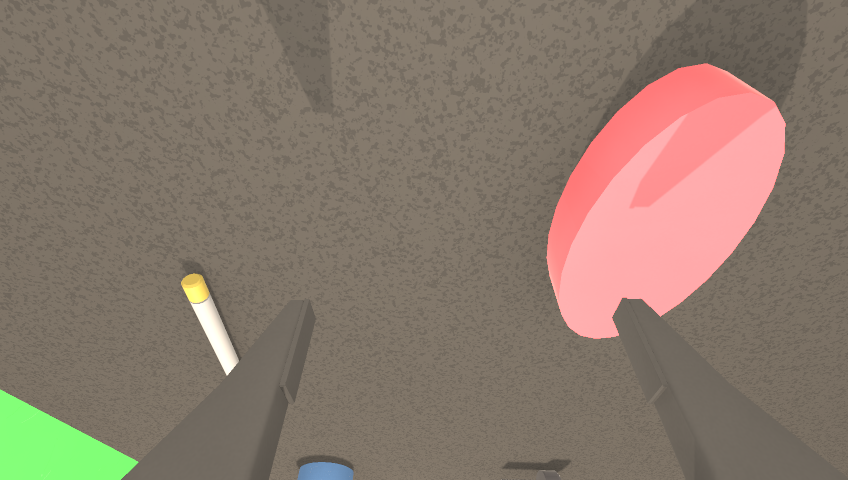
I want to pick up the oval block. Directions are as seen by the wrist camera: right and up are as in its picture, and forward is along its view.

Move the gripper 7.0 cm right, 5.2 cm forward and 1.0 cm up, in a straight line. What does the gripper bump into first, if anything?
The oval block

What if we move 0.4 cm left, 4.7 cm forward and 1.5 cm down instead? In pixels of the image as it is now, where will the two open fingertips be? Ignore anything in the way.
[335, 323] and [553, 322]

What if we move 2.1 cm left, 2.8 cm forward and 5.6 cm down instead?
[277, 444] and [522, 444]
